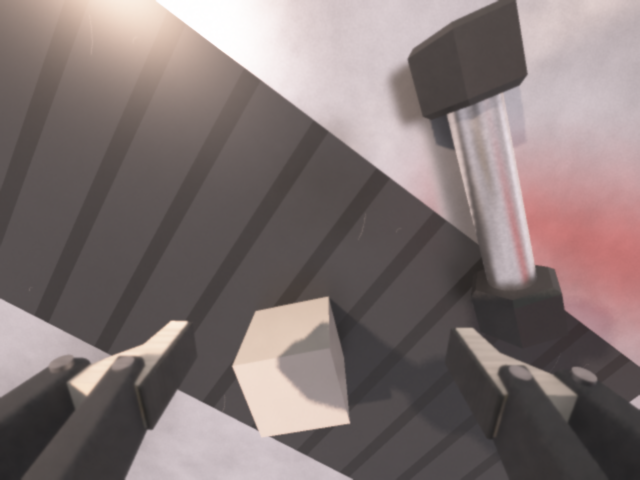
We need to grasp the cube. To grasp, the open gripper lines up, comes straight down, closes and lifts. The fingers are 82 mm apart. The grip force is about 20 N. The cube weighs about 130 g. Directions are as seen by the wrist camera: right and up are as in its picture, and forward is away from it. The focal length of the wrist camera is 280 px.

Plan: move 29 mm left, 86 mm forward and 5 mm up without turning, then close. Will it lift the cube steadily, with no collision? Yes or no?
No
